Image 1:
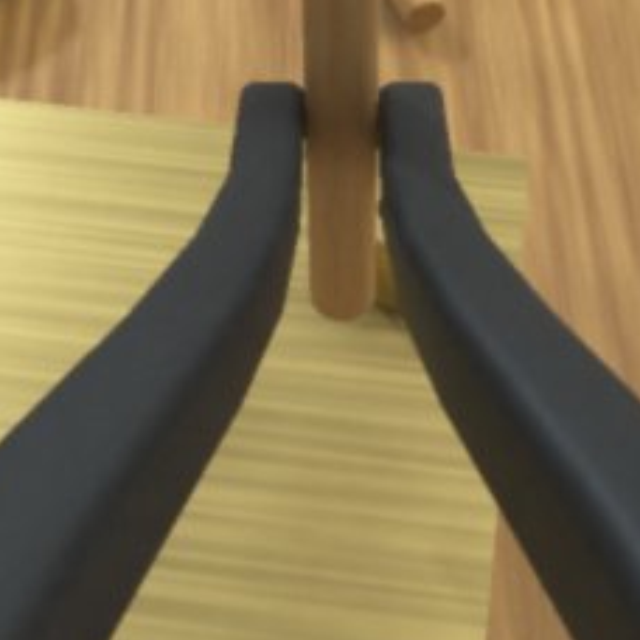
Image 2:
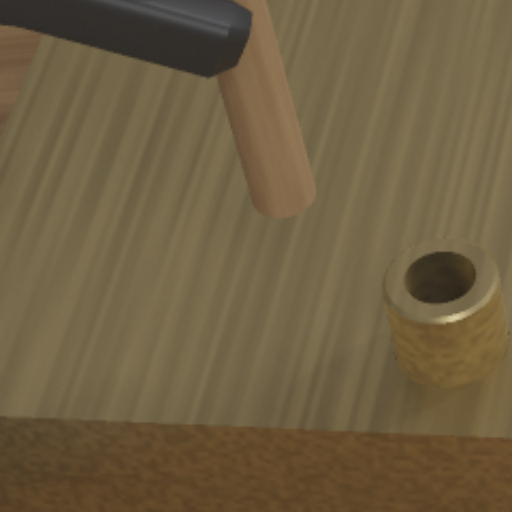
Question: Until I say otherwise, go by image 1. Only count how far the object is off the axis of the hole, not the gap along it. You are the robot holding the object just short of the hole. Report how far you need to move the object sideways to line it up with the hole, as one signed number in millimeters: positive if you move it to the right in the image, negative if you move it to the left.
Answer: +6.4 mm
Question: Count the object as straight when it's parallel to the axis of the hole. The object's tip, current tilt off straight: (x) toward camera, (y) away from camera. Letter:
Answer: y
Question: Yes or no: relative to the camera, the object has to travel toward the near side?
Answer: No
